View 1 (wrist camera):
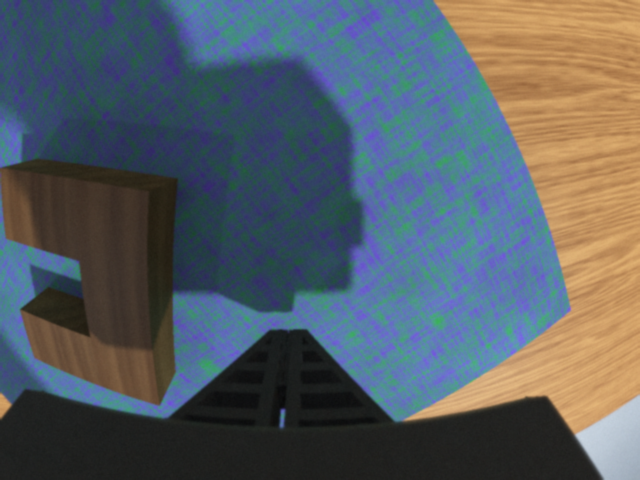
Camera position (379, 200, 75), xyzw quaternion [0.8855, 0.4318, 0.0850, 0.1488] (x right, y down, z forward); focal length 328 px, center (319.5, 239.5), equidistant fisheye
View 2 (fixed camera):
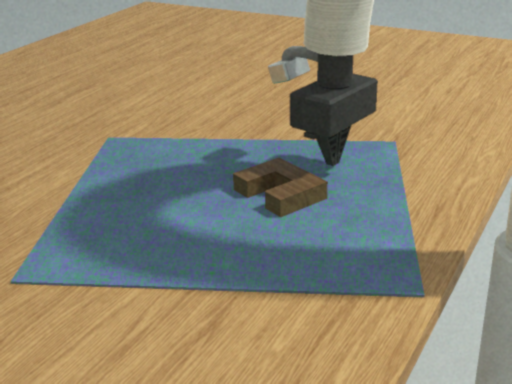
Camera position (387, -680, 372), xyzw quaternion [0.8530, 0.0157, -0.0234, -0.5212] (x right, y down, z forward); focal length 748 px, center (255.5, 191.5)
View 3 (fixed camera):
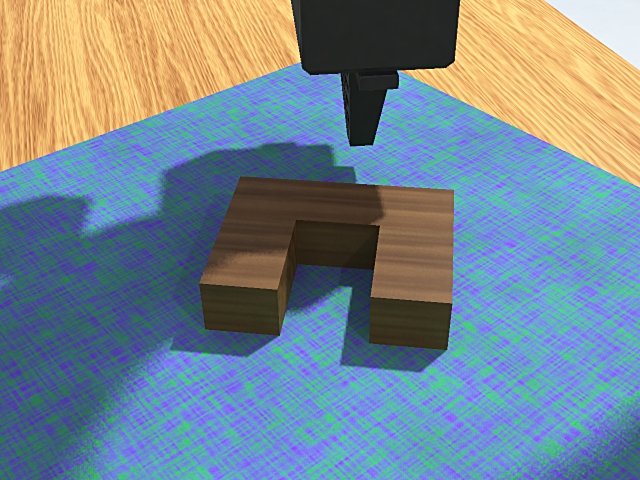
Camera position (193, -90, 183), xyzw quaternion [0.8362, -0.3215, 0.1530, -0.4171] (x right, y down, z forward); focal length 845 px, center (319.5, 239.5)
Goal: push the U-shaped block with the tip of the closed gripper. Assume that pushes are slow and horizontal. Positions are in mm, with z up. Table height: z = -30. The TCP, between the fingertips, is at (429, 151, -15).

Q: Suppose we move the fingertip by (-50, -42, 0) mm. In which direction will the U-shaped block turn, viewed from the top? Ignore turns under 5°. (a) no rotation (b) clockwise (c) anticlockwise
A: a

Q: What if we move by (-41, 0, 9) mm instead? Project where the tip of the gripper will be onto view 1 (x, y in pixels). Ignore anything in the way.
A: (195, 265)

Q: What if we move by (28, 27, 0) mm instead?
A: (399, 350)
